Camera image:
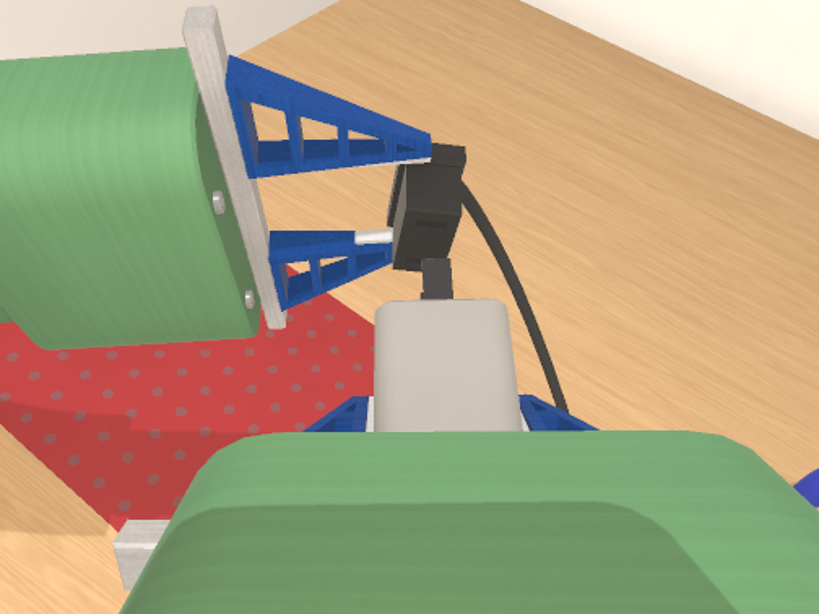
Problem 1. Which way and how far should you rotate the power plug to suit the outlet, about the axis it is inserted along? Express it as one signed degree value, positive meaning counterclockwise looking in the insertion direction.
-10°

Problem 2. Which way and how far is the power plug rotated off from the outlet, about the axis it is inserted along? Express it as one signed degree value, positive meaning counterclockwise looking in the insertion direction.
+10°

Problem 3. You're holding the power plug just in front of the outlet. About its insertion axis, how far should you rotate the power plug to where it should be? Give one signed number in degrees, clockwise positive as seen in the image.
+10°

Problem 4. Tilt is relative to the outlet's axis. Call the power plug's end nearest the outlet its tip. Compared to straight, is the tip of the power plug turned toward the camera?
Yes

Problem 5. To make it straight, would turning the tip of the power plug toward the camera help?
No

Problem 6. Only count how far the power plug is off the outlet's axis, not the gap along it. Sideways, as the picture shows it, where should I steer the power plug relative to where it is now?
Further left
